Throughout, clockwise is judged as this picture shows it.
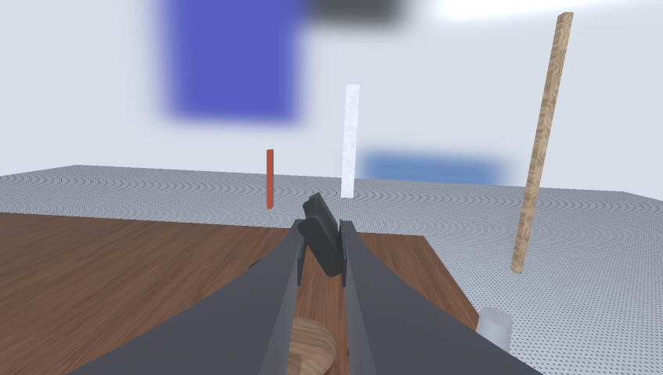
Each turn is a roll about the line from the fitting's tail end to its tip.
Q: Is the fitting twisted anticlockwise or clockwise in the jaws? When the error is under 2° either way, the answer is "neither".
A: Anticlockwise

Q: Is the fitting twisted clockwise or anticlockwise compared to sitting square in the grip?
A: Anticlockwise
